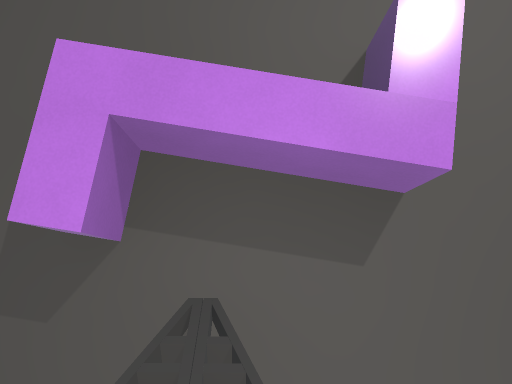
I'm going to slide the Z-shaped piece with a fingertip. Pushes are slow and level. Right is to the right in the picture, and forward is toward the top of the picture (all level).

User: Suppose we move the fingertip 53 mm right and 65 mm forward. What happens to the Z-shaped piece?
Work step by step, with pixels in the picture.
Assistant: The push goes from (203, 306) to (372, 99).
In the picture, it goes mostly up.
The center of mass is at (249, 124). Projected to the push's height, it's at (249, 129).
The push's line passes right of the center of mass.
Pushing up, right of the center of mass, turns it counterclockwise.
Answer: It slides, and turns counterclockwise by about 20° (seen from above).

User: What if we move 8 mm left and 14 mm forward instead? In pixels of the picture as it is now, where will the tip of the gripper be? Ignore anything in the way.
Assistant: (177, 258)
